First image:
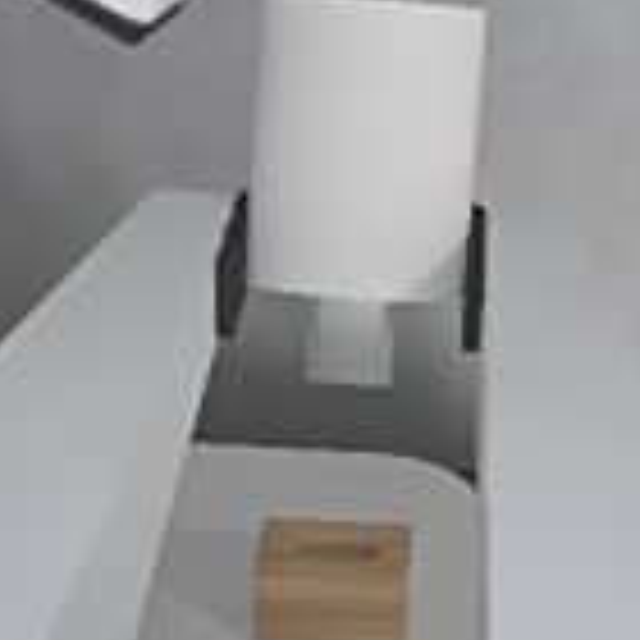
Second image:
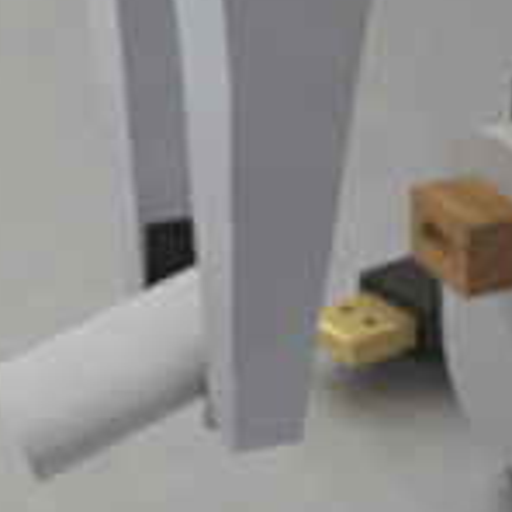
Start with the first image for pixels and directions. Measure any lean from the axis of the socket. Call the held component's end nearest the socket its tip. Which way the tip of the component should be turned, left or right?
It should be turned to the right.
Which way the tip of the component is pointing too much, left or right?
It points too much to the left.
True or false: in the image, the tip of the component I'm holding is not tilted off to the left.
False
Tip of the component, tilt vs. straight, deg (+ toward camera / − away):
18°
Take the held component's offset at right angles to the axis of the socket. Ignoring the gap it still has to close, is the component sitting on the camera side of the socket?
No
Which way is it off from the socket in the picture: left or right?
Right
